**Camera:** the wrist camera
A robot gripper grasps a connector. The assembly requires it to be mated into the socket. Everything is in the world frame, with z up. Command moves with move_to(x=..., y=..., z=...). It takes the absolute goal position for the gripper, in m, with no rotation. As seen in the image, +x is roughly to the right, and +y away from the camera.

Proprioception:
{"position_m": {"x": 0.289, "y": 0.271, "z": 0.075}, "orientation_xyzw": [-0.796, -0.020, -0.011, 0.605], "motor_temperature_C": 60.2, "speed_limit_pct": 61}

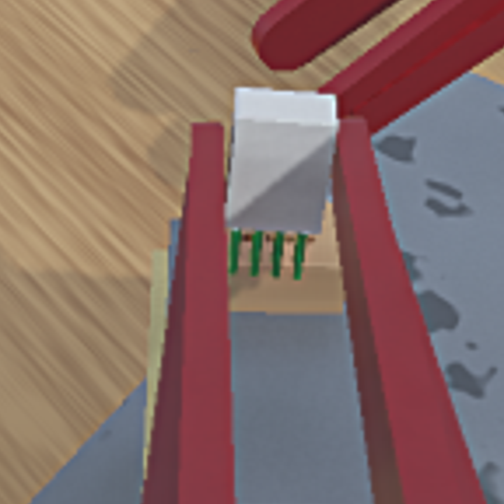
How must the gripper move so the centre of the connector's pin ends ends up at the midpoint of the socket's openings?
move_to(x=0.291, y=0.281, z=0.072)
